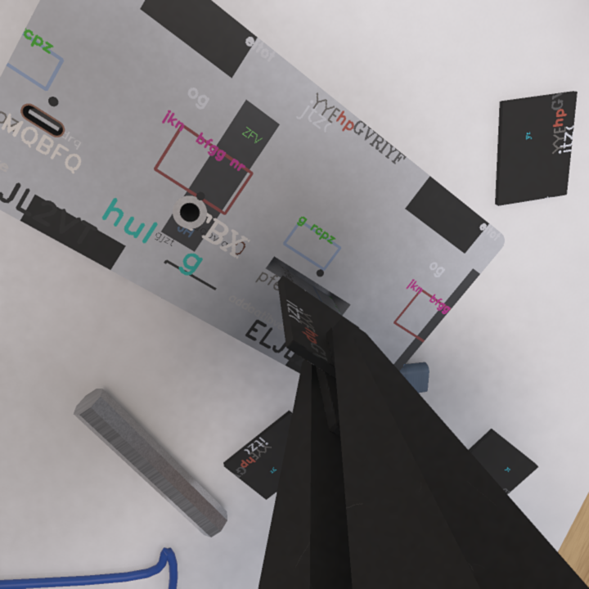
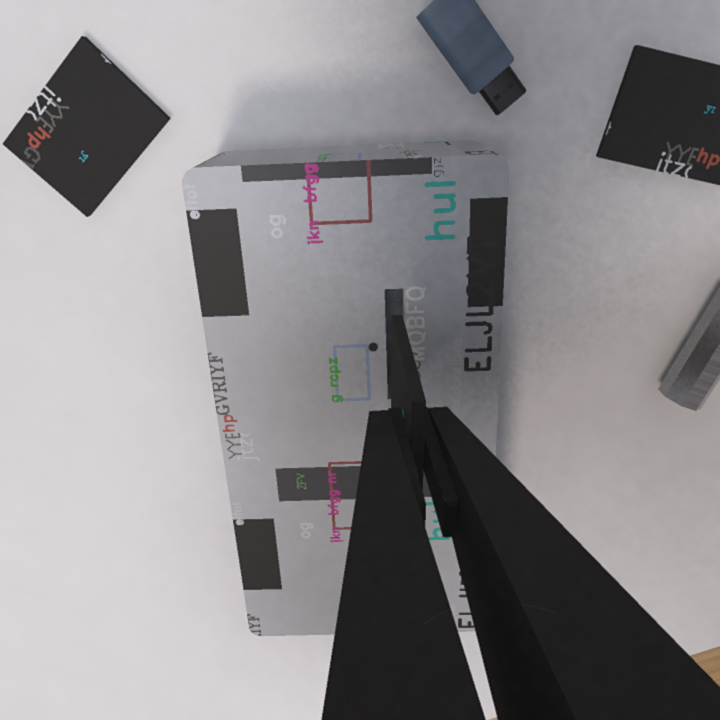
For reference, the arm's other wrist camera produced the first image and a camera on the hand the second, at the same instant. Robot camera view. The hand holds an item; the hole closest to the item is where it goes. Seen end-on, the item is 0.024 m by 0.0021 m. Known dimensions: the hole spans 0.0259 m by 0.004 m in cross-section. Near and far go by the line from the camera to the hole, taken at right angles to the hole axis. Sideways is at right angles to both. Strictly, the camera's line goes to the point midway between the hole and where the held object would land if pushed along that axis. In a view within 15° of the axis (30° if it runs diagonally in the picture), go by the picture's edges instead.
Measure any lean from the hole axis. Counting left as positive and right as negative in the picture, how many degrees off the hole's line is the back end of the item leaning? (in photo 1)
5°
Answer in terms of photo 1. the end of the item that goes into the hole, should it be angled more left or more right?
left
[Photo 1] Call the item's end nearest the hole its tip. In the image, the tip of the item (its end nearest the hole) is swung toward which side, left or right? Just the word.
right
